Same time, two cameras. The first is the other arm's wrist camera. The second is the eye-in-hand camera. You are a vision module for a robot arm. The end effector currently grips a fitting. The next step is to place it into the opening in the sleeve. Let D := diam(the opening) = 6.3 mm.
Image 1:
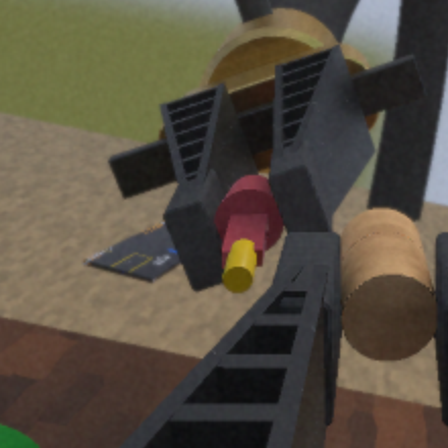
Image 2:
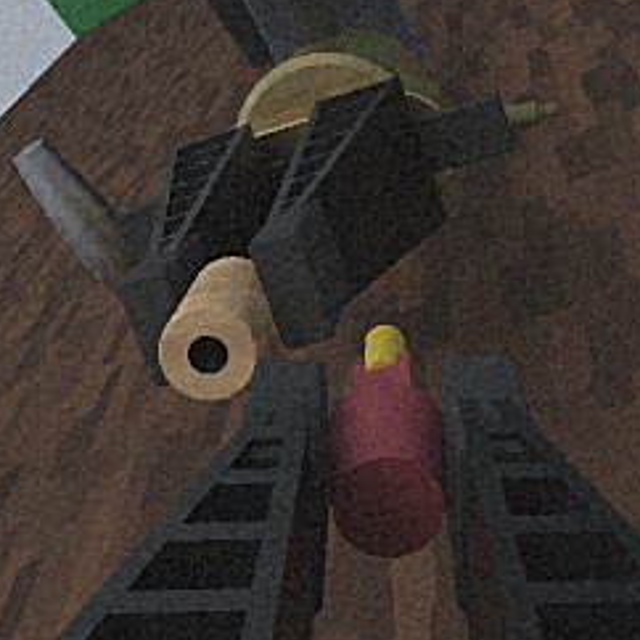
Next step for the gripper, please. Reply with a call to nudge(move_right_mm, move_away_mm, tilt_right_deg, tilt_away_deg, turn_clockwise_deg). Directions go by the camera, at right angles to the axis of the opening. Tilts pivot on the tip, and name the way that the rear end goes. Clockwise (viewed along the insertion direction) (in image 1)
nudge(27.5, -8.0, 1, -3, 0)

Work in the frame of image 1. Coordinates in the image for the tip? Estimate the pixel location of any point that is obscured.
(237, 280)

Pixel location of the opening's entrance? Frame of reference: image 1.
(379, 245)

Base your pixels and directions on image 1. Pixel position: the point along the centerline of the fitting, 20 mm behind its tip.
(246, 235)

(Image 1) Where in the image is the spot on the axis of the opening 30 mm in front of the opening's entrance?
(370, 182)

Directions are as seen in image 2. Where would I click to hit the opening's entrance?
(208, 355)

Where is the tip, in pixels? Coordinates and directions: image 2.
(384, 341)

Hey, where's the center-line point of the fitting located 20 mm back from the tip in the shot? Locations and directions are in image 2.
(386, 409)

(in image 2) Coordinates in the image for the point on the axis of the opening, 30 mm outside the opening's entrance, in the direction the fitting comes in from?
(159, 457)

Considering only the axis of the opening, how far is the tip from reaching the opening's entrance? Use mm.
0.5 mm

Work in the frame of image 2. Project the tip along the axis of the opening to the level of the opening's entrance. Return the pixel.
(384, 340)

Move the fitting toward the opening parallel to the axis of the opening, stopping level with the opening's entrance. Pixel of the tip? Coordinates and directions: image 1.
(237, 281)
